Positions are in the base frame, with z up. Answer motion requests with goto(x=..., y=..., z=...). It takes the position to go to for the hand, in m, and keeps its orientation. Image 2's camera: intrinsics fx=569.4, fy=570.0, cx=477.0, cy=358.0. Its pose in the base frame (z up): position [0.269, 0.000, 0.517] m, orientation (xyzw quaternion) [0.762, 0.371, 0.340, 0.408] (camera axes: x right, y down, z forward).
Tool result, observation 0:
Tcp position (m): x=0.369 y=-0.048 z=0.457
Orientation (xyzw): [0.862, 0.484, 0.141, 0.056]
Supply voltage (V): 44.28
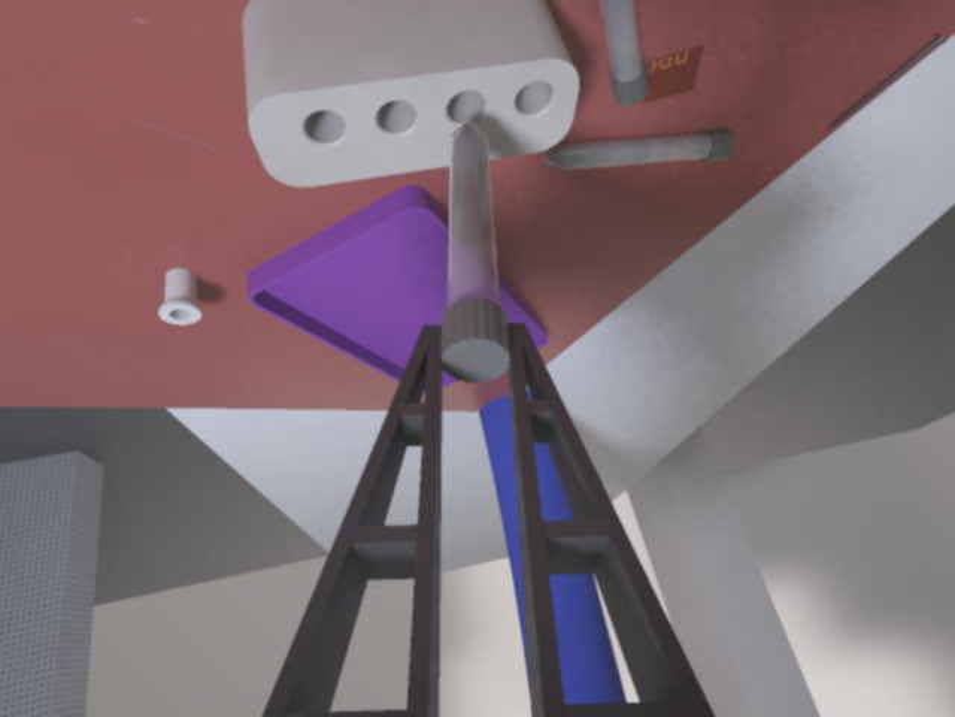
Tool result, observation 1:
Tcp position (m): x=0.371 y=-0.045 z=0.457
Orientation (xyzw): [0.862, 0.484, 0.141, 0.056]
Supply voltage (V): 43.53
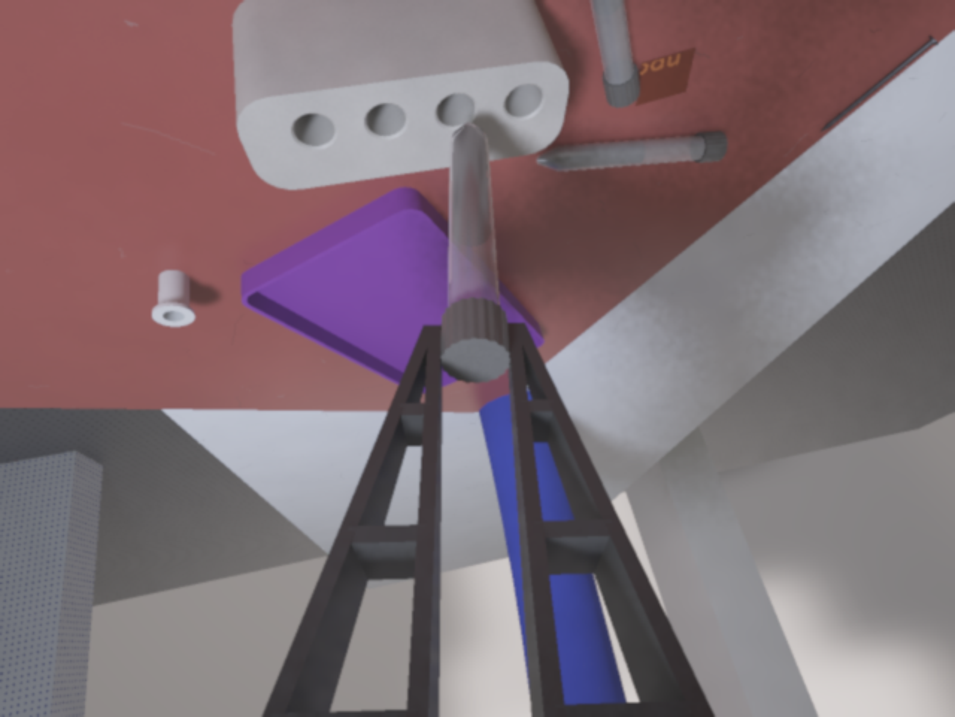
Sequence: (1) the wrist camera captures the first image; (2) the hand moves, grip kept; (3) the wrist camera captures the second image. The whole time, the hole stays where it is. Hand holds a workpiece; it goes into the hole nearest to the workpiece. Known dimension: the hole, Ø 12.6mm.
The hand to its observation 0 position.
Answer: goto(x=0.369, y=-0.048, z=0.457)
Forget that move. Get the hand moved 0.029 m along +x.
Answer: goto(x=0.400, y=-0.045, z=0.457)
